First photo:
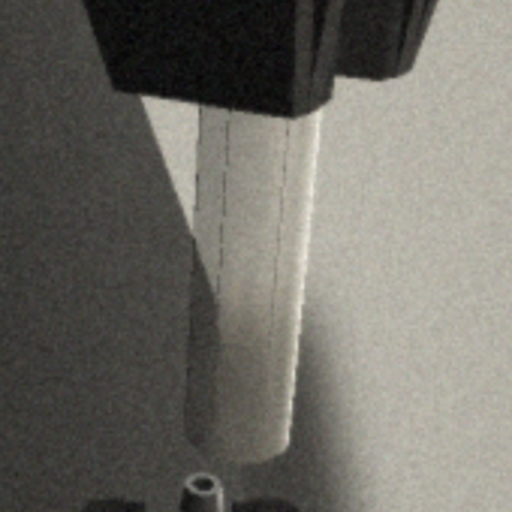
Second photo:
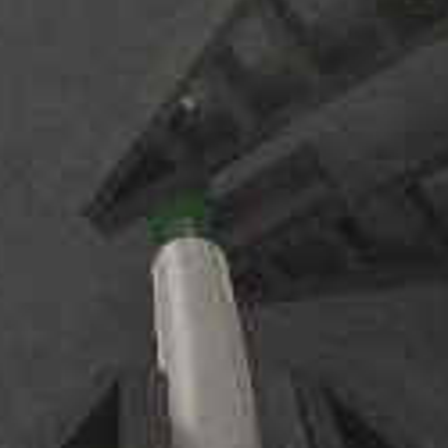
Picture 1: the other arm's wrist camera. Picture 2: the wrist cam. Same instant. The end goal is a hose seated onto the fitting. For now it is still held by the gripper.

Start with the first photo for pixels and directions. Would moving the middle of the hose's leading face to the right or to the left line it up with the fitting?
Left

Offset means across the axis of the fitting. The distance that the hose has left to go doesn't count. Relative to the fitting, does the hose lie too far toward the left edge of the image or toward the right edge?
It lies too far toward the right edge.

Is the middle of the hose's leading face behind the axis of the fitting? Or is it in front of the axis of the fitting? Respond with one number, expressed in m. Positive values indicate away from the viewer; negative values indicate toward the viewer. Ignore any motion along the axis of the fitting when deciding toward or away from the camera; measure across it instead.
-0.0014

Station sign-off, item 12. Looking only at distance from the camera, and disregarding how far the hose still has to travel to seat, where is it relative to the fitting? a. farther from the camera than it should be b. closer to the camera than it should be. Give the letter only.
b
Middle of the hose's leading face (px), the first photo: (235, 435)
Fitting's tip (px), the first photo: (203, 484)
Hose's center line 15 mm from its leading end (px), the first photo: (246, 288)
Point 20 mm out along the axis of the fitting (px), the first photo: (213, 299)
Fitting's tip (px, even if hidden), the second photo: (186, 263)
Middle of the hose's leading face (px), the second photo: (189, 268)
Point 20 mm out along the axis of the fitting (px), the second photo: (196, 347)
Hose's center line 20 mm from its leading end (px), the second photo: (201, 360)
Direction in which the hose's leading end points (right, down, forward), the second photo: [0.00, -0.32, 0.95]
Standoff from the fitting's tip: 0.0069 m
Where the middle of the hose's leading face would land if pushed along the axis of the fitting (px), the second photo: (186, 243)
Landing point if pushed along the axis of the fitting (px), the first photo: (231, 496)

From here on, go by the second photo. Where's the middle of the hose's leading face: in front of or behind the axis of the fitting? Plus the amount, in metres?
0.0031 m in front

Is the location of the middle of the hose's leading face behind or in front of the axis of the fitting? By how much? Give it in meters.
0.0031 m in front

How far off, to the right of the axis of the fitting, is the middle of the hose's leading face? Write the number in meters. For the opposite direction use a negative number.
0.0004
